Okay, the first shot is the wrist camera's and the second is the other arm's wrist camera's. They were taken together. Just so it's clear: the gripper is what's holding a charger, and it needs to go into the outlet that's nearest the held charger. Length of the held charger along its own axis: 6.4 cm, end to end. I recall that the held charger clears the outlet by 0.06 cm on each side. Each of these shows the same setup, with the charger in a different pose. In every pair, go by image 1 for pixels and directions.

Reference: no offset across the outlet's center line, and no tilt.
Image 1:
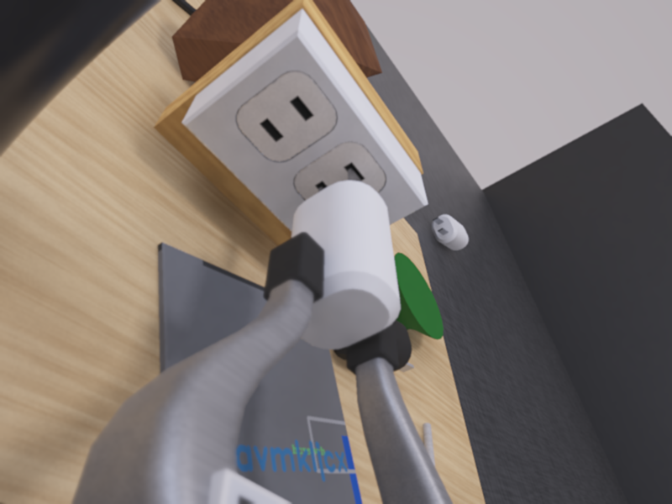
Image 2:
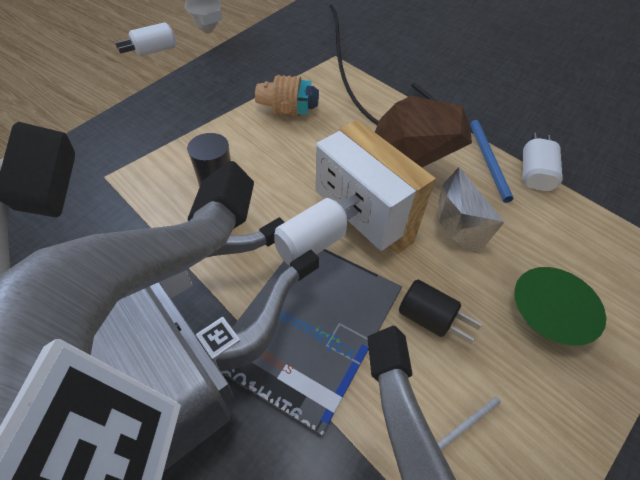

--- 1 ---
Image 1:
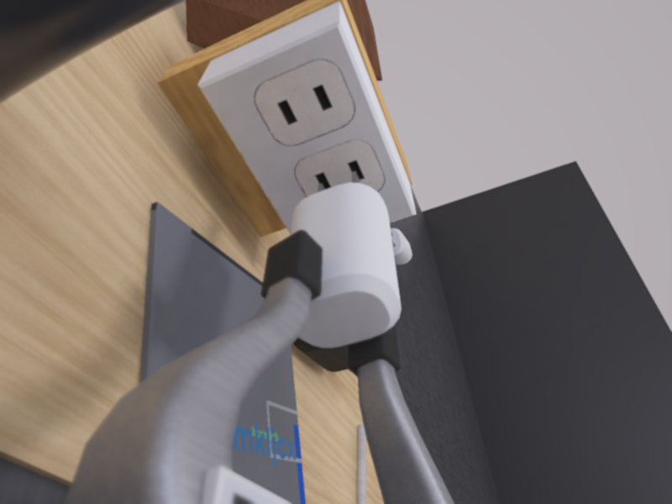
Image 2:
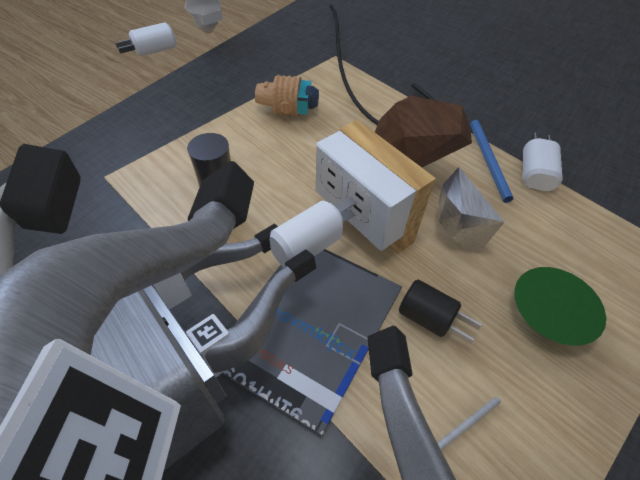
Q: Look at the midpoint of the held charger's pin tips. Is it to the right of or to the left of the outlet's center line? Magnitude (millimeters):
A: 0.0 mm
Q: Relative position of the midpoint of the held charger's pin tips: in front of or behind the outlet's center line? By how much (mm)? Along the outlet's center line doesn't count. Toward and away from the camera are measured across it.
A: 0.0 mm
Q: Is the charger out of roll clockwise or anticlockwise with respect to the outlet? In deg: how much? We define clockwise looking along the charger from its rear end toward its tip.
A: 0 degrees
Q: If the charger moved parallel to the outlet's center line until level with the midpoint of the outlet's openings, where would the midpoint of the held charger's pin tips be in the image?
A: [339, 176]

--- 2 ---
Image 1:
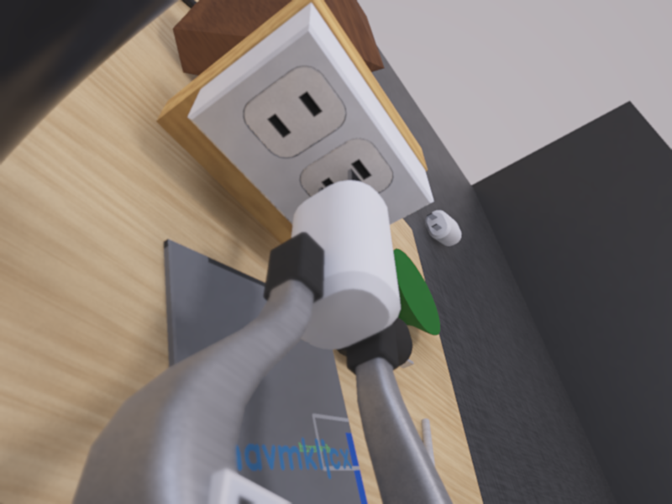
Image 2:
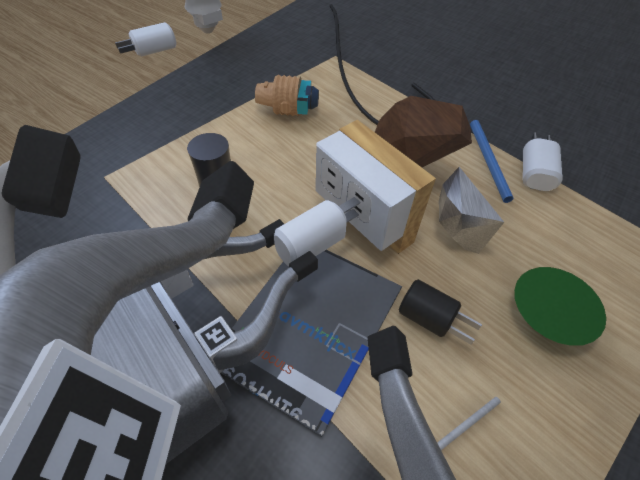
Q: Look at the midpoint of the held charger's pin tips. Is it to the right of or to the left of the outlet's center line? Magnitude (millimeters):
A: Left, 2.4 mm
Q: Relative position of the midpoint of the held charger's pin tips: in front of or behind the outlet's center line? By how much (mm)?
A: Behind, 1.4 mm
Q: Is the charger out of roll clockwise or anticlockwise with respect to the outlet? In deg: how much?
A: Anticlockwise, 1 degree
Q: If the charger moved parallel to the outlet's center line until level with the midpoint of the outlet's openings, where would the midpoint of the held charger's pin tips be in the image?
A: [339, 182]

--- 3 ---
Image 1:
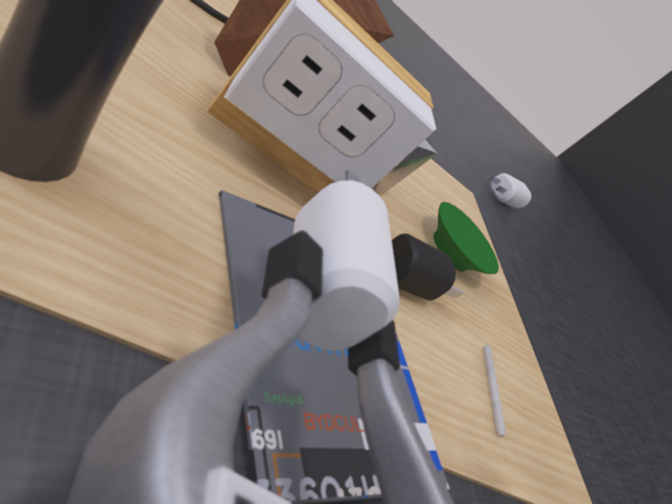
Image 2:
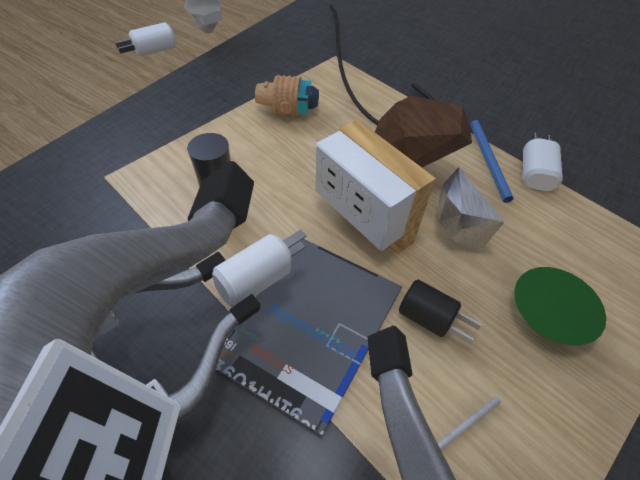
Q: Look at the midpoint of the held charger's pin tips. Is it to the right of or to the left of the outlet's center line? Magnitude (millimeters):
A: Left, 5.0 mm
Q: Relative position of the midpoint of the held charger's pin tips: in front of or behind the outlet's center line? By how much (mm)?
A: Behind, 2.5 mm
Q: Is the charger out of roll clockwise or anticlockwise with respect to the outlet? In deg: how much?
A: Clockwise, 3 degrees
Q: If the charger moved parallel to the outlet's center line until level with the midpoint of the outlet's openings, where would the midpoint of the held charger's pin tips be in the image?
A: [344, 127]
